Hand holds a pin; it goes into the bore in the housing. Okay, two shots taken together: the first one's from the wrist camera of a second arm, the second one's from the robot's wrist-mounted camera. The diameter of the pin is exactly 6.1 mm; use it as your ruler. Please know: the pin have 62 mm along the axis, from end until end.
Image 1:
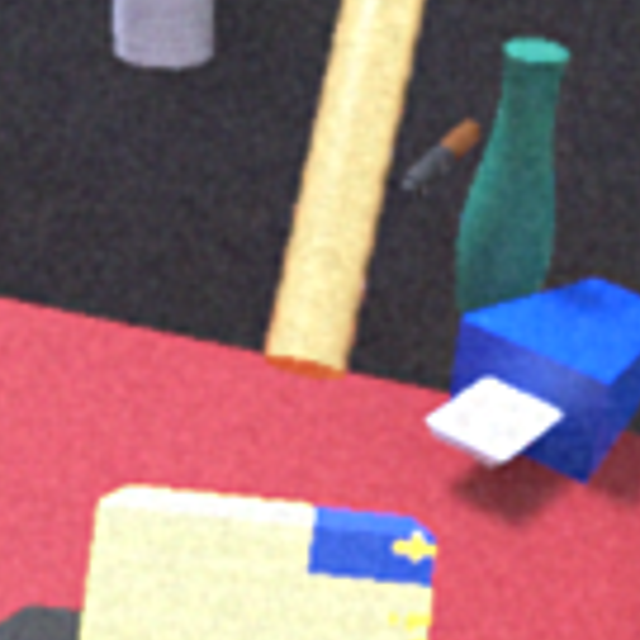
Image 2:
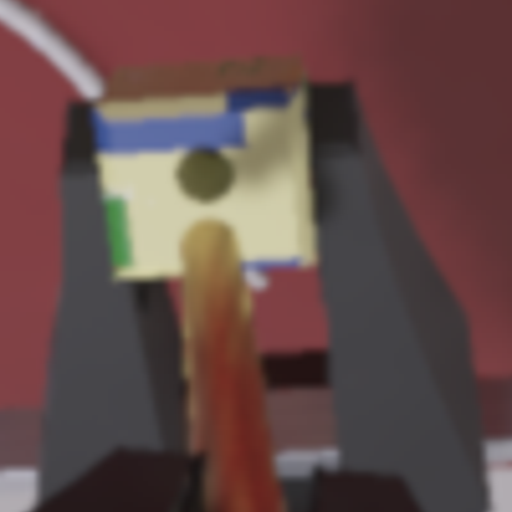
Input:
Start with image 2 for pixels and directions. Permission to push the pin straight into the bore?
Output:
No. Tilt the pin's tail end 7 degrees left and 2 degrees toward the camera, pivoting on its tip. Shift the pin 2.1 mm left and 3.8 mm toward the camera. Then slide it straight in.
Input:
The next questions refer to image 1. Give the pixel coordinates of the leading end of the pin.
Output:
(304, 367)
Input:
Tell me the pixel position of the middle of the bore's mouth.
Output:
(276, 528)
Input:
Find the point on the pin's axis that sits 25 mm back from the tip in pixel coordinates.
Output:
(374, 43)
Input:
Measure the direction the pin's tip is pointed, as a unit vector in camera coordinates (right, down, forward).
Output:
[-0.21, 0.97, -0.11]
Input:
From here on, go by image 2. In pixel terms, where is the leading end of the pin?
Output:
(209, 246)
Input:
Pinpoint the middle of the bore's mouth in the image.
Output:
(205, 175)
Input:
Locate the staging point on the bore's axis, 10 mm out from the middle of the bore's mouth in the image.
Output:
(198, 202)
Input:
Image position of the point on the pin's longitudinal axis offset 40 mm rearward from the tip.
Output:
(233, 448)
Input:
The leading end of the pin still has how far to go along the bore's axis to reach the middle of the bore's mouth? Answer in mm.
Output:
11.1 mm
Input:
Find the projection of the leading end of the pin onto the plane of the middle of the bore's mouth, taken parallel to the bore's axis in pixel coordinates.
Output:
(216, 213)
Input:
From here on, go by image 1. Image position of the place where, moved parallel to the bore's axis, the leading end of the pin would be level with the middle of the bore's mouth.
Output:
(287, 518)
